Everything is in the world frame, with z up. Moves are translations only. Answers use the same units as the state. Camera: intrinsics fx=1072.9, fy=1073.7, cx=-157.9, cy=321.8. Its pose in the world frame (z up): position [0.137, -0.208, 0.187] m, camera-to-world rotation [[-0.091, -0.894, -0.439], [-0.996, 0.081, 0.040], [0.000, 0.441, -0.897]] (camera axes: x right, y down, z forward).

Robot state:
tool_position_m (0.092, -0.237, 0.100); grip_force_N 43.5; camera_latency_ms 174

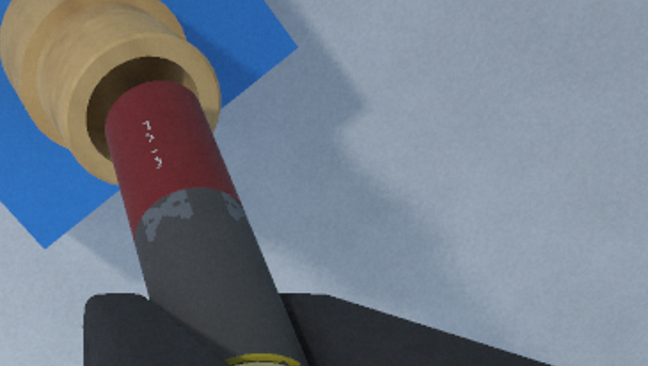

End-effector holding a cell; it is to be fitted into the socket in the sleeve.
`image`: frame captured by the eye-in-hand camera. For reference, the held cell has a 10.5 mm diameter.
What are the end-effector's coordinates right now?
(0.092, -0.237, 0.100)
